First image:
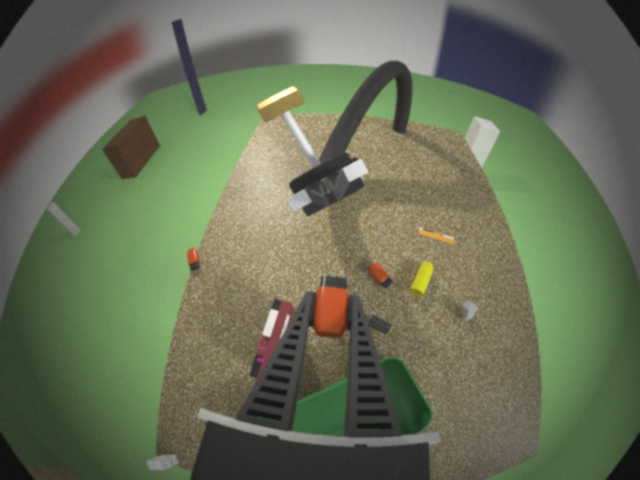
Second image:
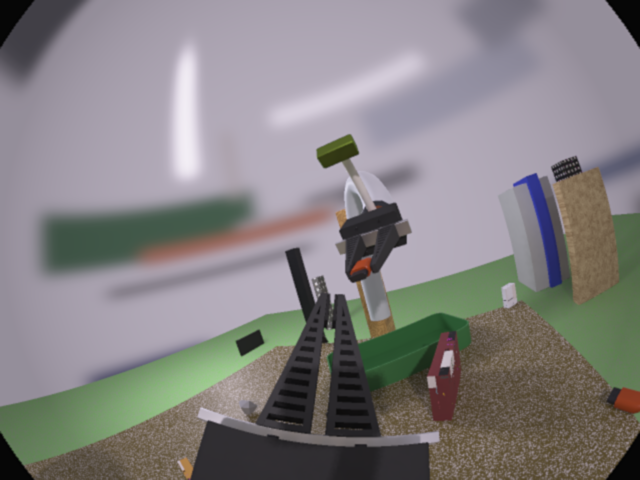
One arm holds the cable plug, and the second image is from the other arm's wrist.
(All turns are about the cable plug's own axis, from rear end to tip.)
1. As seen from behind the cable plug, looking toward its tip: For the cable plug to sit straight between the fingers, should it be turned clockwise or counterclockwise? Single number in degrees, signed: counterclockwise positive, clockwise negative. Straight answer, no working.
+5
